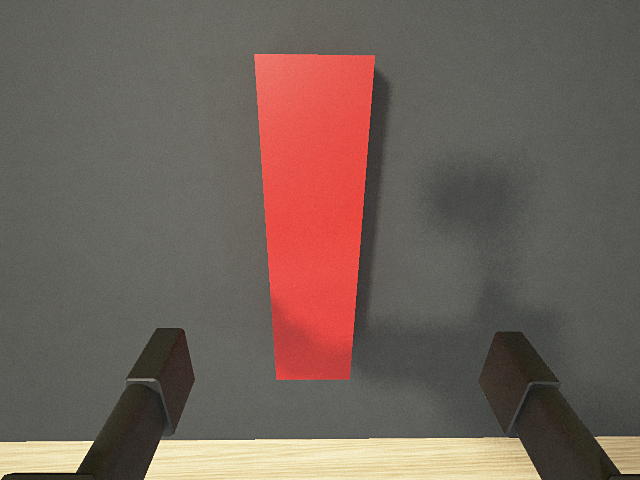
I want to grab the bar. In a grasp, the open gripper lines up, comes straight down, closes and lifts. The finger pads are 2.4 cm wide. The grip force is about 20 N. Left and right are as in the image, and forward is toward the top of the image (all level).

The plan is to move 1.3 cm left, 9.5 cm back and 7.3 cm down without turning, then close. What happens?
The fingers miss it, and close on air.

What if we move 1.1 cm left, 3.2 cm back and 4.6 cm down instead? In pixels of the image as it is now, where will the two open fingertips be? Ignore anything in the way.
(208, 333) and (412, 335)

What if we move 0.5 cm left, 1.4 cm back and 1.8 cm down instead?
(197, 346) and (447, 349)
